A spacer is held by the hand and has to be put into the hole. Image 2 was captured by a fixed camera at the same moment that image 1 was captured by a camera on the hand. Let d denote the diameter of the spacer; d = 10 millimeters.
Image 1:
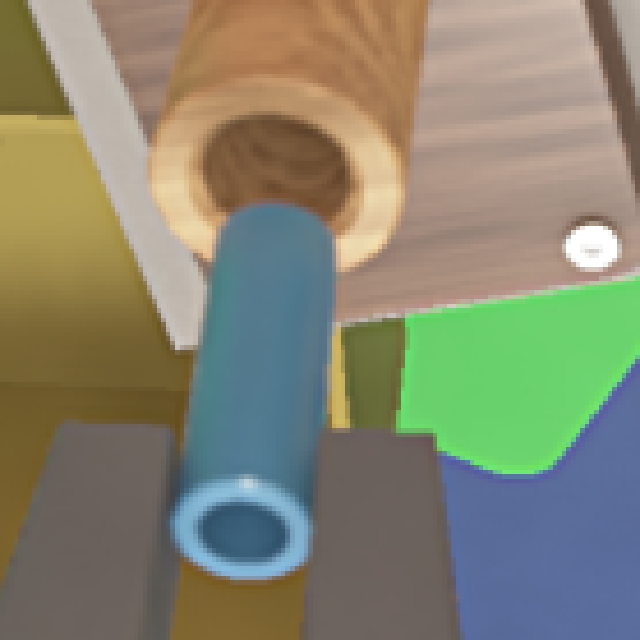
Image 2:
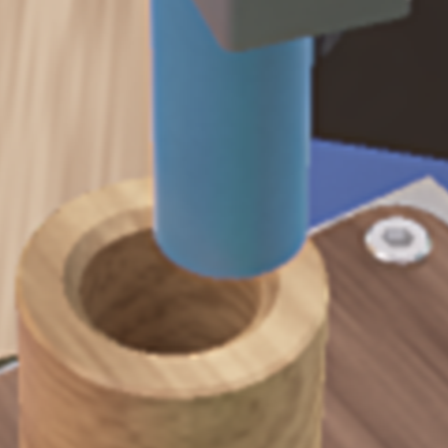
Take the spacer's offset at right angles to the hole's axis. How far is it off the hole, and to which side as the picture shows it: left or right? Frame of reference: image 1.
1 mm to the right
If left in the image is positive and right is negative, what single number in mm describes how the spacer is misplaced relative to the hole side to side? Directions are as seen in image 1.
-1 mm
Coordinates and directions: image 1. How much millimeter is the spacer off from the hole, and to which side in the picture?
1 mm to the right
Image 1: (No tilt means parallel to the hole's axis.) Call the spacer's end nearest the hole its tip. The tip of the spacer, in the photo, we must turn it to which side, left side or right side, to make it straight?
right
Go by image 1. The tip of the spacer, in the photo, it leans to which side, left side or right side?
left
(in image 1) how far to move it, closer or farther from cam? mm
closer, 4 mm
